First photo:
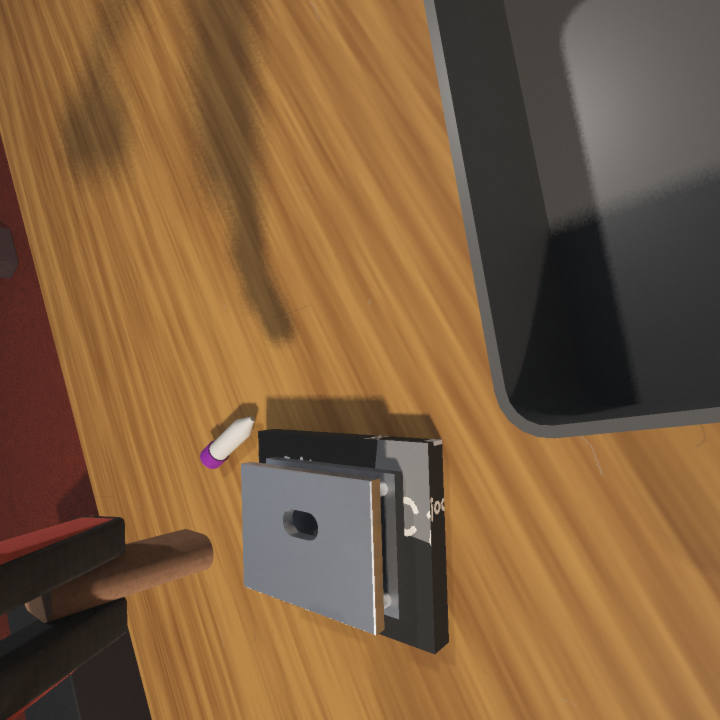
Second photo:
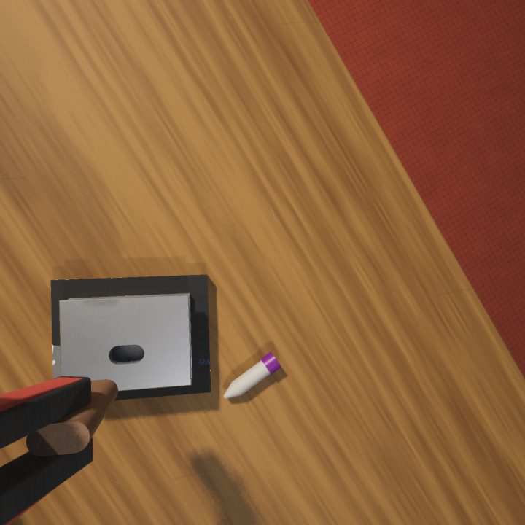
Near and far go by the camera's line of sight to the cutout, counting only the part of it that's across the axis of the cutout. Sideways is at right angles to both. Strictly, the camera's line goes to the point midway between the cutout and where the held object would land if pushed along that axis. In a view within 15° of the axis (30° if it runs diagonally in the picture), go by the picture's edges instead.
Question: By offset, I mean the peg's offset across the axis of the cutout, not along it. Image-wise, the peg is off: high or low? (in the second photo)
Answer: Low
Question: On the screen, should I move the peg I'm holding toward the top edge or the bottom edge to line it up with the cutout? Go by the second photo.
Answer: top
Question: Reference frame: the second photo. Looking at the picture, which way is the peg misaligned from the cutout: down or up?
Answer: Down
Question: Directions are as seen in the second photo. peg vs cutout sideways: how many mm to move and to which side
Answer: 3.3 mm, right
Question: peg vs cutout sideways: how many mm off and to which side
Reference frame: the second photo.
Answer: 3.3 mm, left
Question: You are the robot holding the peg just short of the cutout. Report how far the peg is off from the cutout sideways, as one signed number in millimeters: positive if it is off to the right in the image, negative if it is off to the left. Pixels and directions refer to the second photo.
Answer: -3.3 mm
